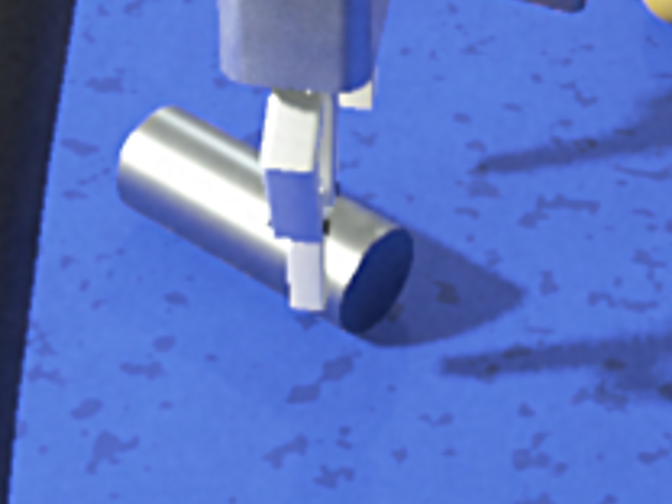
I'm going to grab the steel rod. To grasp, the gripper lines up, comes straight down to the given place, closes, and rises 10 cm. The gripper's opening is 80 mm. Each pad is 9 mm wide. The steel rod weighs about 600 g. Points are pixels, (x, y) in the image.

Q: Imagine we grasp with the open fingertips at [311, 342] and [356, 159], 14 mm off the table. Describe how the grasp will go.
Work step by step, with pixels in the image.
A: Way in: clear.
The fingers overlap it by 20 mm from their tips.
Width at the pads: 42 mm
Once gripped, the pads press on it about 25° from head-on.
Weight: about 600 g
Center of mass: [263, 218], 25 mm horizontally from the middle of where it's gripped
That's more twist than the pads can resist.
Answer: It swings in the fingers, since they grip too far from its center of mass.
